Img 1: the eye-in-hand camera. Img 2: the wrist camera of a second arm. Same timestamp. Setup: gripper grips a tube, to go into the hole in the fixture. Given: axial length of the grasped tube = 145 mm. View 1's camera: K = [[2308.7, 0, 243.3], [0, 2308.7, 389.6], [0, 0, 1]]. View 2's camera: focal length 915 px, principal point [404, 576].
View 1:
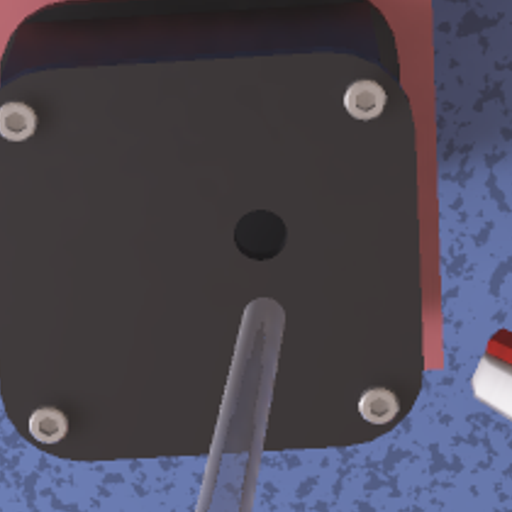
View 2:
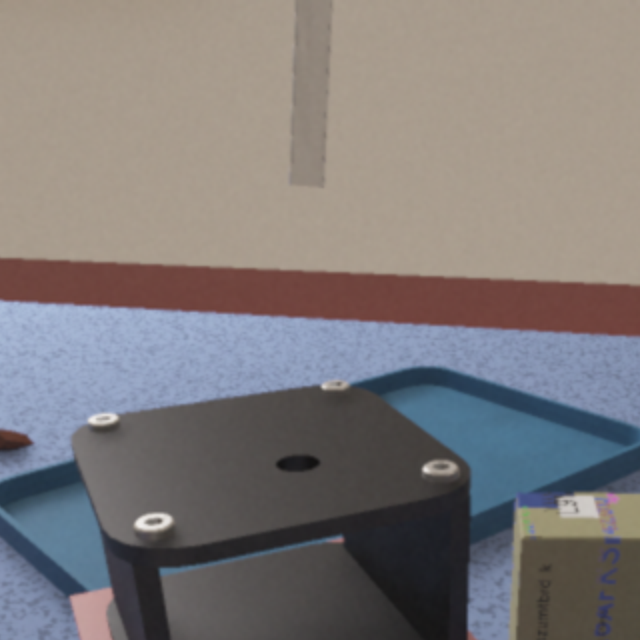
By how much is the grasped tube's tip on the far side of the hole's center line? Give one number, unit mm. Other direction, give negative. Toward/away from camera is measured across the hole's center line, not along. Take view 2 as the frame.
0.8
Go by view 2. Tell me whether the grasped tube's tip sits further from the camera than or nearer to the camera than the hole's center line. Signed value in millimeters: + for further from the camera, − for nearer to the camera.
0.8
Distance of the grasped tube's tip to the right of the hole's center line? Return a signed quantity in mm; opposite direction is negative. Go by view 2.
3.5
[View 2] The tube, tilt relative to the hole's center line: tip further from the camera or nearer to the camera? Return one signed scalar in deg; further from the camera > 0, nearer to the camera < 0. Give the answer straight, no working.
-5
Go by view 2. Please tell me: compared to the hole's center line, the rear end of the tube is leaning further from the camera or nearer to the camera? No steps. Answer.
further
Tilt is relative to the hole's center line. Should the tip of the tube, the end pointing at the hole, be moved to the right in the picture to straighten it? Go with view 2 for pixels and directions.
Yes
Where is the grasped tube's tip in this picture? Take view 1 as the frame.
[264, 317]
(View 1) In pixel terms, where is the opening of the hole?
[260, 235]
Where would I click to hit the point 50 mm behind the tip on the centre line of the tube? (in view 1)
[232, 470]
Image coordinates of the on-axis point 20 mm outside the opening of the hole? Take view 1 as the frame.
[261, 297]
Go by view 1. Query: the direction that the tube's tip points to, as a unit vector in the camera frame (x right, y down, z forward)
[0.06, -0.27, 0.96]
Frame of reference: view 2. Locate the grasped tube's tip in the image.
[306, 186]
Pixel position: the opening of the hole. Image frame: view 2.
[298, 463]
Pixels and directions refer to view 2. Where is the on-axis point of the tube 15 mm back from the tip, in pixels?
[312, 42]
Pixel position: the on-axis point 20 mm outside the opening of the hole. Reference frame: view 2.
[286, 315]
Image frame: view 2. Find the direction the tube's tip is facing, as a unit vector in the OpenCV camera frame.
[-0.09, 0.91, 0.40]
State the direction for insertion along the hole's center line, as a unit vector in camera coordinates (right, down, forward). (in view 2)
[0.01, 0.87, 0.49]
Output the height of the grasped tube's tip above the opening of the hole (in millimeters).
35.0 mm
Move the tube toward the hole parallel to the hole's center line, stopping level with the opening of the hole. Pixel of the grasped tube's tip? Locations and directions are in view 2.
[323, 459]
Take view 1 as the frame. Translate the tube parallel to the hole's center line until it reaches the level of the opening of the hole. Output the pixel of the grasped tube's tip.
[261, 205]
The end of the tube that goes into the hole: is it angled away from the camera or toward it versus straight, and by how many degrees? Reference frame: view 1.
Away from the camera, 7°
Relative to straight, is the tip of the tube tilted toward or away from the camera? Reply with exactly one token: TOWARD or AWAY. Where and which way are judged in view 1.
AWAY
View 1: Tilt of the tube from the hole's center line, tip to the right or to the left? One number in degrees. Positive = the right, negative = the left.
3
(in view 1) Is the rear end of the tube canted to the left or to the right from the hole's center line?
left
